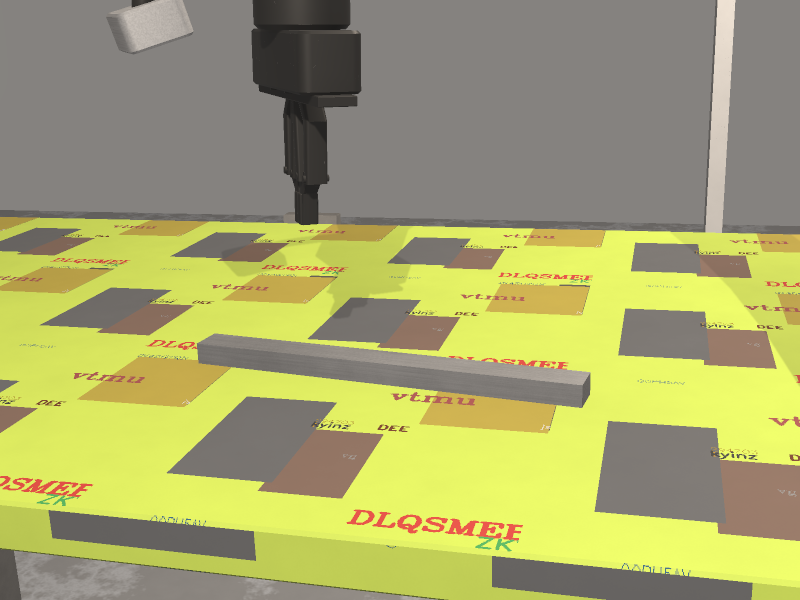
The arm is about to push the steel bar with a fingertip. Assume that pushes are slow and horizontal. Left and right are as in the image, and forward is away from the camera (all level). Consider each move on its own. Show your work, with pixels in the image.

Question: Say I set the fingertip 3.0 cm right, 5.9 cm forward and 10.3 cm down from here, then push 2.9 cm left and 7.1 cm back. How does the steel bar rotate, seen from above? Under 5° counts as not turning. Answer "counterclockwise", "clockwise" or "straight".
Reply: Center of mass: [382, 367]
Path: [364, 343] to [317, 380]
Looking along the push, its line passes 3.0 cm right of the center of mass.
Pushing on the right turns it counterclockwise.
Answer: counterclockwise

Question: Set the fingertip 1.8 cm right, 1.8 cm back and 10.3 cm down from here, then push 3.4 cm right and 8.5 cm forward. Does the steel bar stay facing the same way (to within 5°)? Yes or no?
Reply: Center of mass: [382, 367]
Path: [341, 383] to [395, 339]
Looking along the push, its line passes 1.2 cm left of the center of mass.
Pushing on the left turns it clockwise.
Answer: No

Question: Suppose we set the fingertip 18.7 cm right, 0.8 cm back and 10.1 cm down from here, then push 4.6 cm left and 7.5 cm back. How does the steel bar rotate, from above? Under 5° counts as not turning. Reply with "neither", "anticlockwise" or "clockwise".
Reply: Center of mass: [382, 367]
Path: [599, 366] to [545, 413]
Looking along the push, its line passes 13.3 cm left of the center of mass.
Pushing on the left turns it clockwise.
Answer: clockwise

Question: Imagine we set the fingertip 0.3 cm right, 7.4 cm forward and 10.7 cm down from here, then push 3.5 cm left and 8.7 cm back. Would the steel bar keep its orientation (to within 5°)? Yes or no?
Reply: Center of mass: [382, 367]
Path: [328, 344] to [265, 388]
Looking along the push, its line passes 6.1 cm right of the center of mass.
Pushing on the right turns it counterclockwise.
Answer: No

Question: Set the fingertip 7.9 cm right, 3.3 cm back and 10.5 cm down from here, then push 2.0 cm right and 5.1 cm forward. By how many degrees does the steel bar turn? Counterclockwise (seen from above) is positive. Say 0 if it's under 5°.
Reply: Center of mass: [382, 367]
Path: [436, 391] to [463, 363]
Looking along the push, its line passes 5.0 cm right of the center of mass.
Pushing on the right turns it counterclockwise.
Answer: 18
